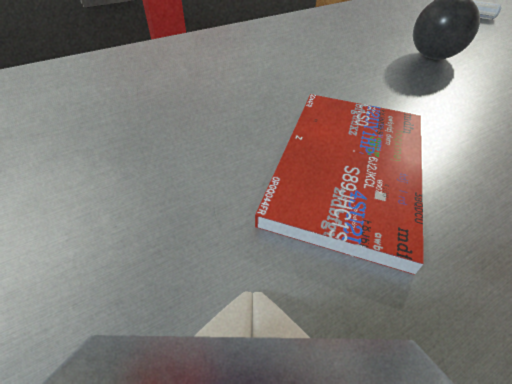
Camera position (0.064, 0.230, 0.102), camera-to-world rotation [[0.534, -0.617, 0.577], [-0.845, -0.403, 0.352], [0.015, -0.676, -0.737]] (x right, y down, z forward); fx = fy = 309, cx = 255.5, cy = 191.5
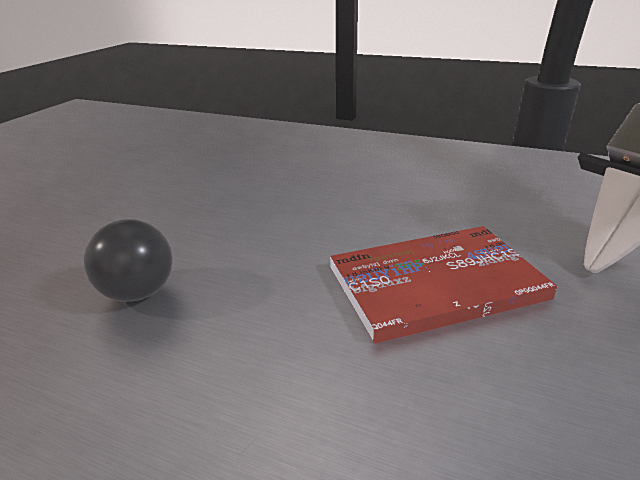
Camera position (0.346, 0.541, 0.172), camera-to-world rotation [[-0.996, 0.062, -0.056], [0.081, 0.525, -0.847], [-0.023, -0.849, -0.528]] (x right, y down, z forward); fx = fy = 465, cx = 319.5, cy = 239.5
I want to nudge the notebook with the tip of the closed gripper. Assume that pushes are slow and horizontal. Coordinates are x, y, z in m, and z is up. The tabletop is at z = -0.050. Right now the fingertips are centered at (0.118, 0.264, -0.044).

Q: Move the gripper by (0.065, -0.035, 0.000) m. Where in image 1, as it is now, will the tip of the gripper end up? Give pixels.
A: (366, 237)

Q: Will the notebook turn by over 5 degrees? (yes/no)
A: yes
